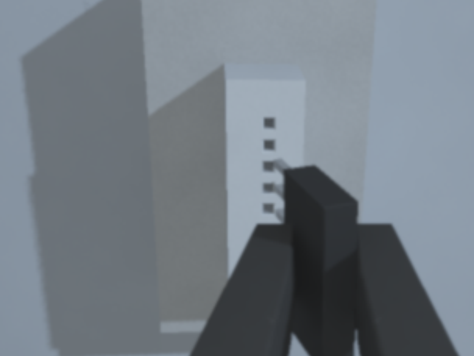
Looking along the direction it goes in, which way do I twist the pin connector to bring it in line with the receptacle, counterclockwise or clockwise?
Twist it 2° clockwise.

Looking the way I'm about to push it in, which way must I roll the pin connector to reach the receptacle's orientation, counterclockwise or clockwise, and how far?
Clockwise, 2°.

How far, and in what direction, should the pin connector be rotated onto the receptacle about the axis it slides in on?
2 degrees clockwise

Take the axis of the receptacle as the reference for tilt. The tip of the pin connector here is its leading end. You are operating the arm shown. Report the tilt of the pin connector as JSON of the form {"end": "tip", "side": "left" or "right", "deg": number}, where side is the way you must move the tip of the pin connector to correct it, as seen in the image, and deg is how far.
{"end": "tip", "side": "right", "deg": 14}

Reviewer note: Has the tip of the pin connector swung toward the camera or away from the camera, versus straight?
The tip has swung 3° toward the camera.

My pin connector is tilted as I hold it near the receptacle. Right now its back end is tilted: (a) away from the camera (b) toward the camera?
a
